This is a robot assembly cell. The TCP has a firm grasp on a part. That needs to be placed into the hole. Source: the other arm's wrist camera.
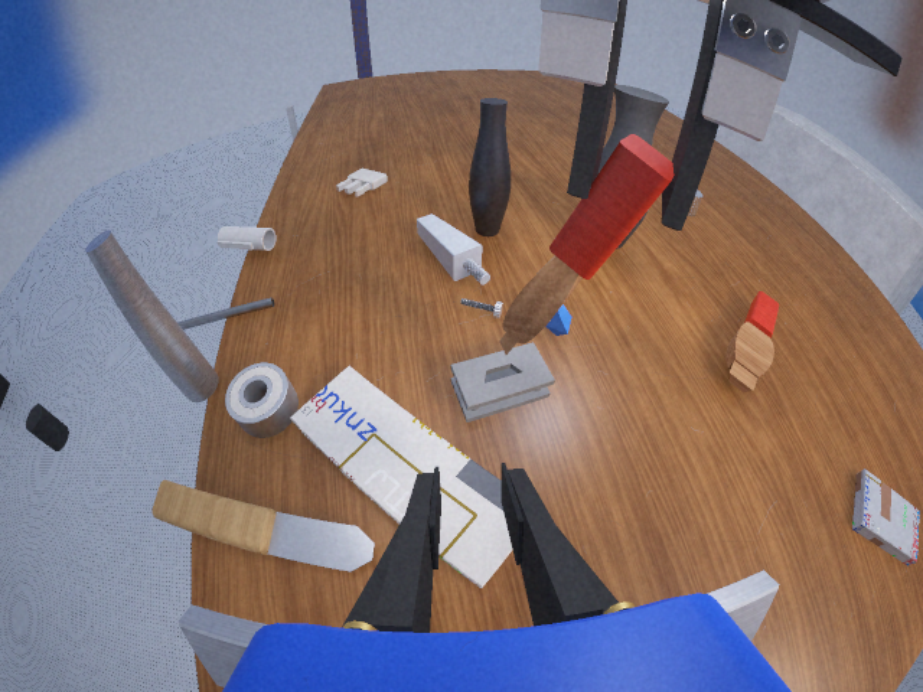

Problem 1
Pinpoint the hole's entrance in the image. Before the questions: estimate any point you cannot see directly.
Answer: [501, 372]

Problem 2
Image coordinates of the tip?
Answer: [511, 338]

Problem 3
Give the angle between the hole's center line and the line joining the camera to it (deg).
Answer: 35.1°

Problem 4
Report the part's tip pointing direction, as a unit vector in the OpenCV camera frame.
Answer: [-0.30, 0.51, 0.81]

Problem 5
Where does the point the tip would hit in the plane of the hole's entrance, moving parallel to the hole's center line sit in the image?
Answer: [506, 366]

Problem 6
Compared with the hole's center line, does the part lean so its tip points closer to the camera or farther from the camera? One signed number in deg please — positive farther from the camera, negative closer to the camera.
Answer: +3.0

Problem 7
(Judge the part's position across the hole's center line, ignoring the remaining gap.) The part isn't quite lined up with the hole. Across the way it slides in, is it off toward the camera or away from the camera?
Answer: away

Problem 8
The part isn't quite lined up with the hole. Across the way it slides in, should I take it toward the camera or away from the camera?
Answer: toward

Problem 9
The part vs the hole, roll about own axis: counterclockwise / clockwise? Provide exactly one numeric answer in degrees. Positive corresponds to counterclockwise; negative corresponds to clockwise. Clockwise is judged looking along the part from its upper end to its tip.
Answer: +35.2

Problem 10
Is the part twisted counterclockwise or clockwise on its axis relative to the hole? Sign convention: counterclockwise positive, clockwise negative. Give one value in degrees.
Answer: +35.2

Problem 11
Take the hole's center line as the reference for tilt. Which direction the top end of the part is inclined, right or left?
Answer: It is inclined to the right.

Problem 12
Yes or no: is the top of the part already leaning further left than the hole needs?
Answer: no
